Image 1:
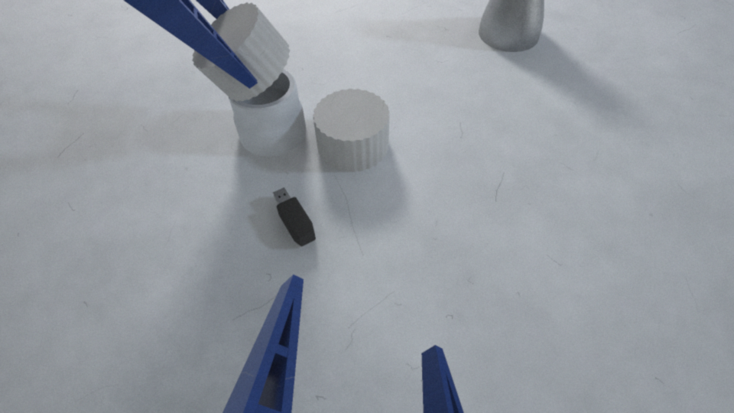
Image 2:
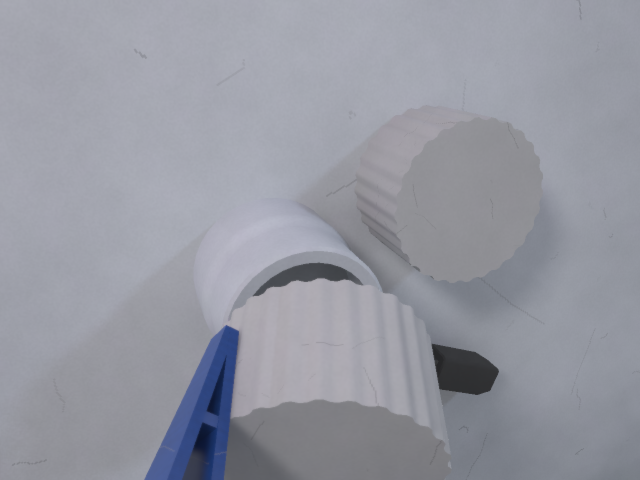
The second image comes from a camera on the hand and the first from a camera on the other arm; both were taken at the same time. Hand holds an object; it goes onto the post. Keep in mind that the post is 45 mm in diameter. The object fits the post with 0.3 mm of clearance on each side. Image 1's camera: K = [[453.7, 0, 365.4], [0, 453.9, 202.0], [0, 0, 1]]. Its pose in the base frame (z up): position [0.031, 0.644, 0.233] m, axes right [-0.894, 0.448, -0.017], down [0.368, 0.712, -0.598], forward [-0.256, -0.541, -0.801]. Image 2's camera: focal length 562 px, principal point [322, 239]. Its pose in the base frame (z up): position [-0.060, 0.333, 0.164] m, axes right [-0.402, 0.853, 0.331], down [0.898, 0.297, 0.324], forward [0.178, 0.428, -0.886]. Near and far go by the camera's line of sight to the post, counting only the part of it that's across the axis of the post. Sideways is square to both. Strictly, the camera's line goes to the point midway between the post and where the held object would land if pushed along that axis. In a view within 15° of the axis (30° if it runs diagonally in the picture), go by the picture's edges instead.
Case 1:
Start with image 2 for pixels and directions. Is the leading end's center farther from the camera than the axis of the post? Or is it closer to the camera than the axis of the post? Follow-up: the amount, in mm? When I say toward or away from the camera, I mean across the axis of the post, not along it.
0 mm
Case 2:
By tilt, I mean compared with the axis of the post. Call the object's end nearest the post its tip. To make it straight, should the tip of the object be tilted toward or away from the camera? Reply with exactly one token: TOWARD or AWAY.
AWAY
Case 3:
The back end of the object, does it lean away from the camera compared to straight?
Yes
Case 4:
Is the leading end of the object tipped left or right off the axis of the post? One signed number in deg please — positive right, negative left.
+26
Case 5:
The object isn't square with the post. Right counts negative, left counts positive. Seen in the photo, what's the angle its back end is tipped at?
26°
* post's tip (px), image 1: [261, 86]
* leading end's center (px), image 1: [257, 69]
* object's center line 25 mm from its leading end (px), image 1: [229, 40]
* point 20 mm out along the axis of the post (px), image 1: [255, 60]
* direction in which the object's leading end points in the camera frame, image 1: [0.48, 0.46, 0.75]
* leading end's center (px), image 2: [324, 353]
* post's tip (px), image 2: [308, 328]
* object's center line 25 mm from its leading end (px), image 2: [324, 451]
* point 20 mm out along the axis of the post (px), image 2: [335, 369]
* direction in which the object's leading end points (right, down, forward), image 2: [0.01, -0.65, 0.76]
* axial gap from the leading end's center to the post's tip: 13 mm
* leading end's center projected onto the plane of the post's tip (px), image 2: [307, 328]
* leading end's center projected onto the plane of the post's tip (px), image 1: [261, 85]
